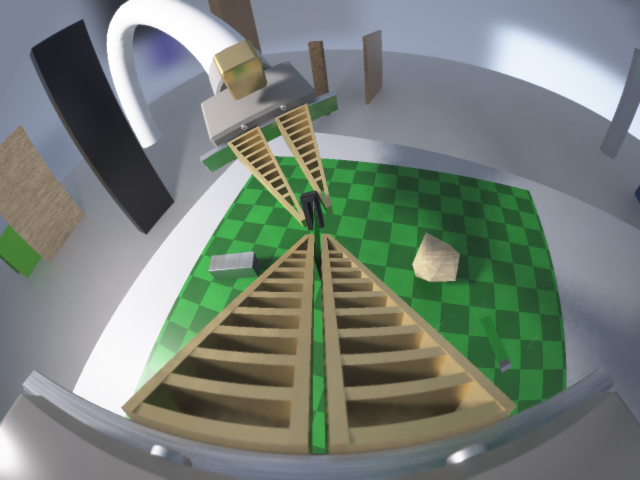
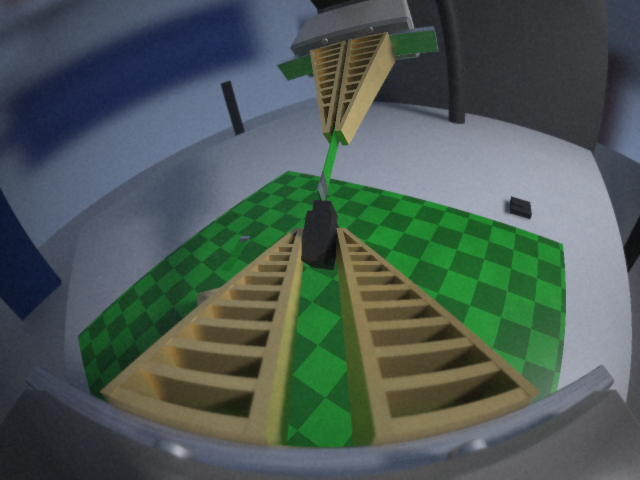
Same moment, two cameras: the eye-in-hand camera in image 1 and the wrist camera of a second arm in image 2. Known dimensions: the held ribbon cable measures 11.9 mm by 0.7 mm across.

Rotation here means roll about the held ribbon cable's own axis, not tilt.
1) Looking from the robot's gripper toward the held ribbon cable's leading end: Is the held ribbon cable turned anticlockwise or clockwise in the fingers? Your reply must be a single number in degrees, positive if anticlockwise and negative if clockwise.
13

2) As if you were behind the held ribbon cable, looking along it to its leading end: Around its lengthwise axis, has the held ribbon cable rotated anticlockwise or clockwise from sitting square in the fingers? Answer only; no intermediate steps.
anticlockwise

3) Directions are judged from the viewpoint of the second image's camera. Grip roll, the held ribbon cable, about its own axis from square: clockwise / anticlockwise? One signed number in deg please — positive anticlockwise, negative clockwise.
-13
